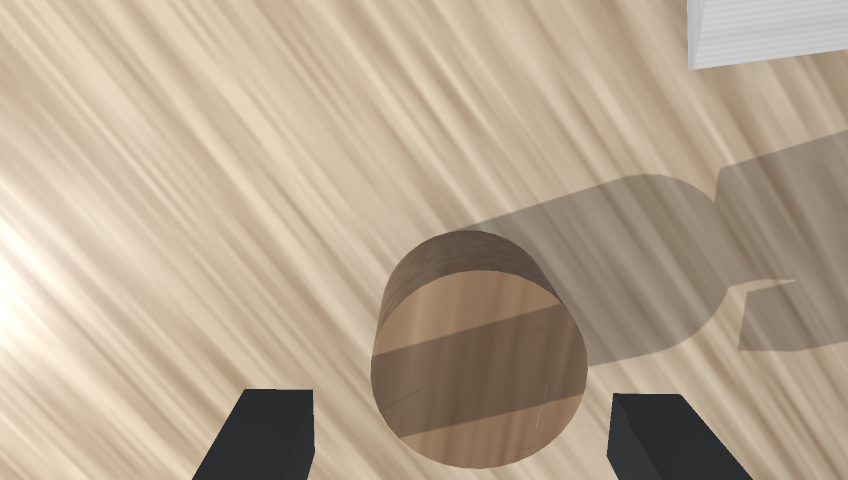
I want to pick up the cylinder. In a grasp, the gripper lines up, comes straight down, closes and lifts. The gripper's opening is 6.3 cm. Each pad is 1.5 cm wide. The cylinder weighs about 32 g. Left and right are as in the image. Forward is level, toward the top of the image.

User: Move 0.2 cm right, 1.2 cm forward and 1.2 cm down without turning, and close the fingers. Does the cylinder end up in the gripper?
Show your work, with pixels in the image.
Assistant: Open fingertips: (331, 343) and (606, 346)
Their height above the table: 2.0 cm
Way in: clear.
The fingers overlap it by 1.4 cm from their tips.
Width at the pads: 4.3 cm
Once gripped, the pads press on it head-on.
Weight: about 32 g
Center of mass: (472, 340), 0.0 cm horizontally from the middle of where it's gripped
The pads can hold that.
Answer: Yes.

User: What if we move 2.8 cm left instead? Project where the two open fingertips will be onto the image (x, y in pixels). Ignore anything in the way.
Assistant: (179, 421) and (476, 425)

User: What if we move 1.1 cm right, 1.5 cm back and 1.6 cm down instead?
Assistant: (374, 441) and (631, 444)

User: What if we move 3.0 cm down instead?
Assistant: (332, 359) and (573, 362)
